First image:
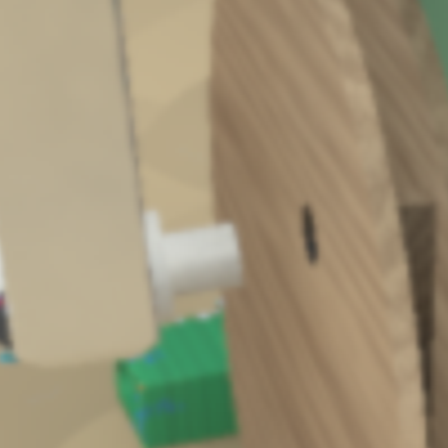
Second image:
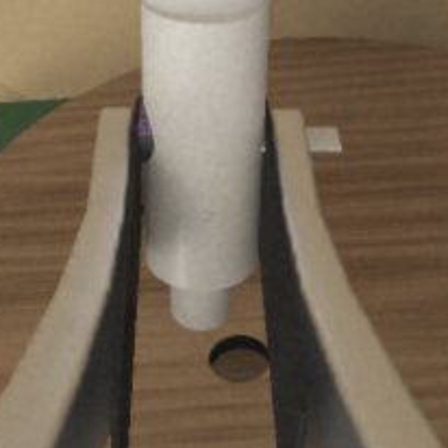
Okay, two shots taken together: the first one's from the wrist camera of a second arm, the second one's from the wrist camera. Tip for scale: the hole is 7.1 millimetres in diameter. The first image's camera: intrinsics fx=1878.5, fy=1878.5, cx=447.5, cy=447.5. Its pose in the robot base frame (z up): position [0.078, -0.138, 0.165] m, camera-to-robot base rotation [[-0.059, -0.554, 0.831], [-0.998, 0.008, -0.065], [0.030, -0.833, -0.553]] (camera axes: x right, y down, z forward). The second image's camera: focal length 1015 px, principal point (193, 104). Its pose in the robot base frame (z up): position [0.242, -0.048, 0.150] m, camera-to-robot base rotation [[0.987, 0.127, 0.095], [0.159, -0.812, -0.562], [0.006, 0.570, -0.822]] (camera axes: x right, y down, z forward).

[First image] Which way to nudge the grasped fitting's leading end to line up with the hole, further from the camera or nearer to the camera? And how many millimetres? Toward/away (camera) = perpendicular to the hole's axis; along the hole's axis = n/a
3.6 mm further
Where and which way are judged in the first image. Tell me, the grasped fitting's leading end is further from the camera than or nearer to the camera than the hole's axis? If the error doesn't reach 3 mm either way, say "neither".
nearer
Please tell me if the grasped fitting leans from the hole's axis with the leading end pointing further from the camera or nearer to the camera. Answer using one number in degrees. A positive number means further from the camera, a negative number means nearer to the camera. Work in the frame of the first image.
-7.3
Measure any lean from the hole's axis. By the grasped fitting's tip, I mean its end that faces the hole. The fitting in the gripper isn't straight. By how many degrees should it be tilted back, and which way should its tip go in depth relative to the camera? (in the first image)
7.3°, tip away from the camera
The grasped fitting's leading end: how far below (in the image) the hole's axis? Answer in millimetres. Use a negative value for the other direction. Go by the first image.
1.2
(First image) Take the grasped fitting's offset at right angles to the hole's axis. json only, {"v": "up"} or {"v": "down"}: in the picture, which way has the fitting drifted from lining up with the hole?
{"v": "down"}
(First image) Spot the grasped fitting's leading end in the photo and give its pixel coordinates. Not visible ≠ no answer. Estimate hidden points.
(237, 254)
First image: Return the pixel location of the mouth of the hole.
(309, 235)
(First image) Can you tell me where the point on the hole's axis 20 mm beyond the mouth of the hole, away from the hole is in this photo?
(126, 255)
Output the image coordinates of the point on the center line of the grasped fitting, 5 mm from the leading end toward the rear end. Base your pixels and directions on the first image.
(191, 262)
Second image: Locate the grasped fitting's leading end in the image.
(201, 311)
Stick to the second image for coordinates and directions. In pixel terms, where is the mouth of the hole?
(239, 358)
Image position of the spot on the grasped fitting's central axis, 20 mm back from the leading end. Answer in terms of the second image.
(203, 154)
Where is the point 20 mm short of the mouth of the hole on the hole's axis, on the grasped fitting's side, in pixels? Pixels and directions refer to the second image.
(229, 227)
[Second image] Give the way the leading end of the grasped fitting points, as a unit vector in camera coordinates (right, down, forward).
[-0.01, 0.88, 0.48]
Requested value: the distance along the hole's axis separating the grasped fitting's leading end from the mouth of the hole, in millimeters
8.7
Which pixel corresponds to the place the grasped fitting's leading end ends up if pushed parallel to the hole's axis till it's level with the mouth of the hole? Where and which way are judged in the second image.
(206, 364)
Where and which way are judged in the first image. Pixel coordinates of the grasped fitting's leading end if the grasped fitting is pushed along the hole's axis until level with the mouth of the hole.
(317, 245)
